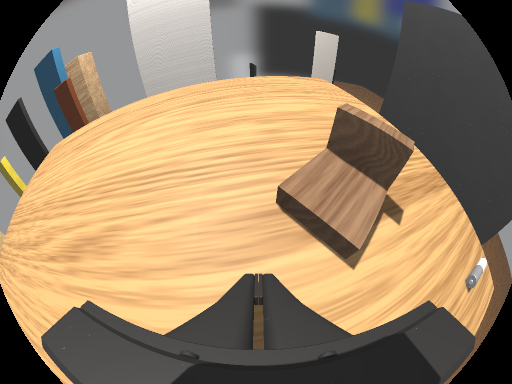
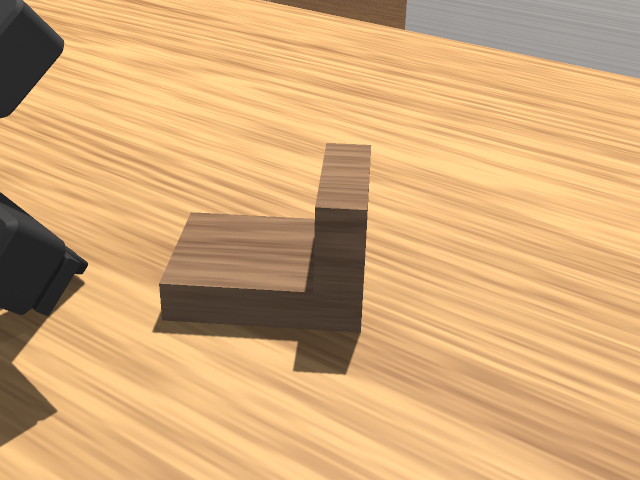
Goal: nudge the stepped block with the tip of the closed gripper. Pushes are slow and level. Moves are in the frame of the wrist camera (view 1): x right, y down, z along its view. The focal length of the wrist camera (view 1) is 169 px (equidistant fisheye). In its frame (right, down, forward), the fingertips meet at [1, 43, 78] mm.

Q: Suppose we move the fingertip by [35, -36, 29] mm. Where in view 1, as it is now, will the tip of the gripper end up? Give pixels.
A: [311, 202]

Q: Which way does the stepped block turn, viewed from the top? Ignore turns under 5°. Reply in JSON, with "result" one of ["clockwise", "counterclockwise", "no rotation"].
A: {"result": "clockwise"}

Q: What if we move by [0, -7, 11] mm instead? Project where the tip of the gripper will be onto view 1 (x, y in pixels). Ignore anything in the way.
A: [258, 257]
